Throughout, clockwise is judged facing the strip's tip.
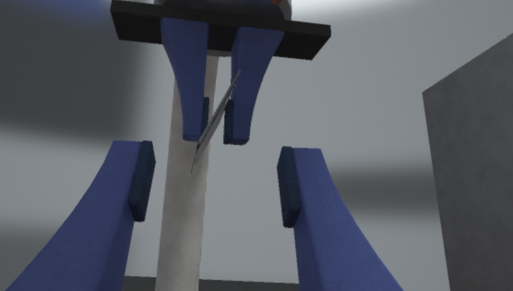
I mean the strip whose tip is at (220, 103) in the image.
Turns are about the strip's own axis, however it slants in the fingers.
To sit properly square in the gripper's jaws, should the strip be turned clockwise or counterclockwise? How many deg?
counterclockwise, 25°
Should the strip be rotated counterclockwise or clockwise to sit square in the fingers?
counterclockwise
